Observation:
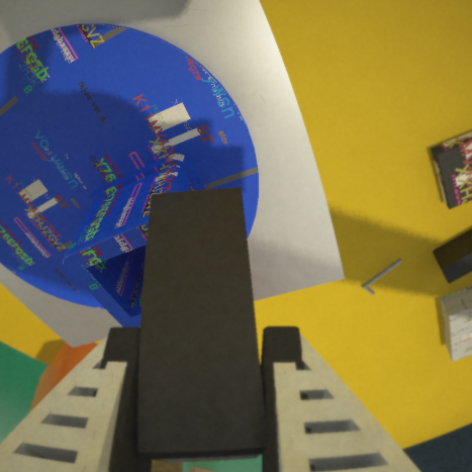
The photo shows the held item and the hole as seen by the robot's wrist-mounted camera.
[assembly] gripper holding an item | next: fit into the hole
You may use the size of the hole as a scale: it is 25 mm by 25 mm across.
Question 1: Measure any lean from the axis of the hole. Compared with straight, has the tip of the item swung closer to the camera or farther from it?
closer

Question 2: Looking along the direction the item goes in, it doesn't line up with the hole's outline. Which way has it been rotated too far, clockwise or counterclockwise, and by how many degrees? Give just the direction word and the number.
clockwise 20.3

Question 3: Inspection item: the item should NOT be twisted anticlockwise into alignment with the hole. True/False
False

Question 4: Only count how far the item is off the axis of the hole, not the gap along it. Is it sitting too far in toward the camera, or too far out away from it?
Too far in toward the camera

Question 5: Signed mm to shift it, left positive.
11.3 mm

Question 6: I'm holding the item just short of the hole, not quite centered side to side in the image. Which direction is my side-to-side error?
Rightward.

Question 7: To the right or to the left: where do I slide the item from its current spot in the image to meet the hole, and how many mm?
To the left, 11.3 mm

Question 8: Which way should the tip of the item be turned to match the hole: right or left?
Right

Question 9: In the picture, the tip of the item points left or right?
left

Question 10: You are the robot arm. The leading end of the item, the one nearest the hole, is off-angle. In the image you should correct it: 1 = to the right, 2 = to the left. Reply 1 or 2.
1
